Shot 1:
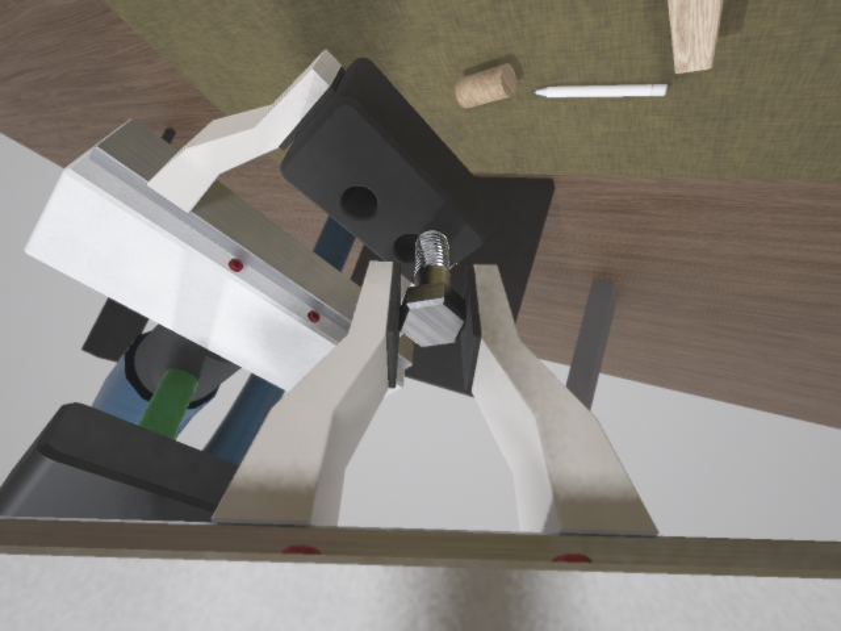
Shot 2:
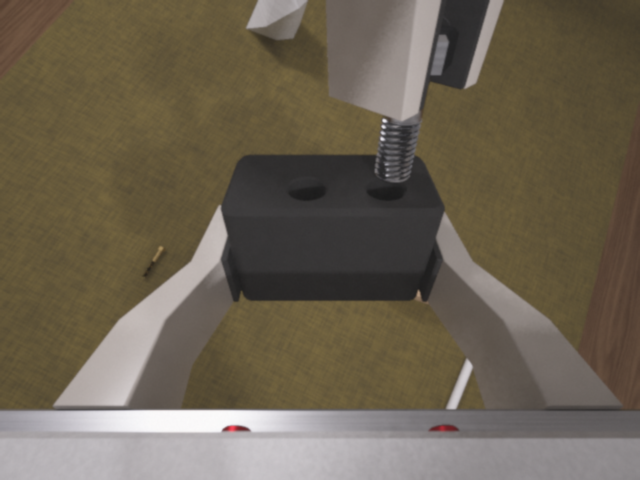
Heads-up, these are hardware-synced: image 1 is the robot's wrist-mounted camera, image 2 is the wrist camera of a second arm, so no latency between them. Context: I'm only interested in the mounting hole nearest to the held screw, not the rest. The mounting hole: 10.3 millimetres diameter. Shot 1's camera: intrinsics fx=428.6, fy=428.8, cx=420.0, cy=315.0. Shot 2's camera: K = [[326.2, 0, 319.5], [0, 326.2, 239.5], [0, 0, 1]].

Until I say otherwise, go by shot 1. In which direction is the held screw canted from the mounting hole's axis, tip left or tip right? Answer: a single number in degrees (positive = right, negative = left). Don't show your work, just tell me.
0

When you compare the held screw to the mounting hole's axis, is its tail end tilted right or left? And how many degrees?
0 degrees

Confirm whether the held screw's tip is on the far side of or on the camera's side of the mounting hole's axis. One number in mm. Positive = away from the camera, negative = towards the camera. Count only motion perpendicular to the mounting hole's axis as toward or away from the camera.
-2.5

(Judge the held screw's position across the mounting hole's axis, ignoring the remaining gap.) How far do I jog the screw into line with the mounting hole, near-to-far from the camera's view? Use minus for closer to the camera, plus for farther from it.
+2.5 mm

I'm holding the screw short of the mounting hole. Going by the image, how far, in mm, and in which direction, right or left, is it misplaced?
6.5 mm, right

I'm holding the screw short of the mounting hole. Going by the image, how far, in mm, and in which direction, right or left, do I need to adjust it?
6.5 mm, left
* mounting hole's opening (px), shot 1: (410, 248)
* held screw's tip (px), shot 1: (432, 243)
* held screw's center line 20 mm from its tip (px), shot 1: (432, 286)
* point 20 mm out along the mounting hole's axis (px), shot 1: (408, 291)
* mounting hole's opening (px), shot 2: (385, 188)
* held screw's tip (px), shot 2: (391, 174)
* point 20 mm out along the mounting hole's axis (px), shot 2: (397, 113)
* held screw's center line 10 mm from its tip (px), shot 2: (397, 140)
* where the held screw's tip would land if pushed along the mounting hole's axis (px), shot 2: (391, 175)
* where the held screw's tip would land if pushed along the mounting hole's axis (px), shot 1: (432, 242)
